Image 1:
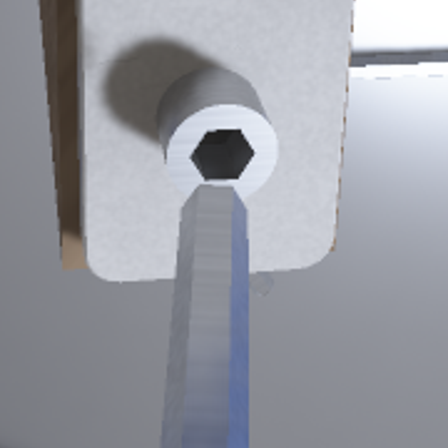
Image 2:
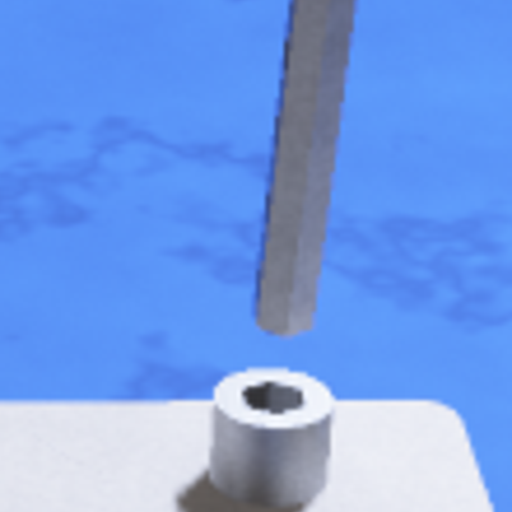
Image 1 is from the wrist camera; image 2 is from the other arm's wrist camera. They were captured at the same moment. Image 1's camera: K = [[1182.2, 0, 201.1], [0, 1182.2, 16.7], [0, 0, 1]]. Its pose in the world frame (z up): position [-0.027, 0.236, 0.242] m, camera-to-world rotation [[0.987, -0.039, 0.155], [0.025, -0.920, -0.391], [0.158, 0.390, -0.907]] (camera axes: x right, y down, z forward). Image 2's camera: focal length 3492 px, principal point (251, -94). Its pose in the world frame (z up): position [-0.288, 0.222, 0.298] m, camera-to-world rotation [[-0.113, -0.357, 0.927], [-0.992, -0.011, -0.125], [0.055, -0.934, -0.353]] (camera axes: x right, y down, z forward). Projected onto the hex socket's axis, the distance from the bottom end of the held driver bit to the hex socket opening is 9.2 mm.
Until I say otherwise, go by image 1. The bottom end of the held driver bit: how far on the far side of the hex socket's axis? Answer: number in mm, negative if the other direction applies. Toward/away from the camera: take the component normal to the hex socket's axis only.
-0.7
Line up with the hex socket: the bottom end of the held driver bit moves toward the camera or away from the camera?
away
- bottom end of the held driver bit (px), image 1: (214, 207)
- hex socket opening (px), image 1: (222, 155)
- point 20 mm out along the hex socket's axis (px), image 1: (265, 276)
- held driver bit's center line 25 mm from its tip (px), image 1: (206, 405)
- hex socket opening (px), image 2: (273, 397)
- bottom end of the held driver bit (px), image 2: (282, 320)
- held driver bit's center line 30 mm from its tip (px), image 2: (317, 44)
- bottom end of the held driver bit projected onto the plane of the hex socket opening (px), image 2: (276, 410)
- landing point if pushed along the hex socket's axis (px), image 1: (198, 156)
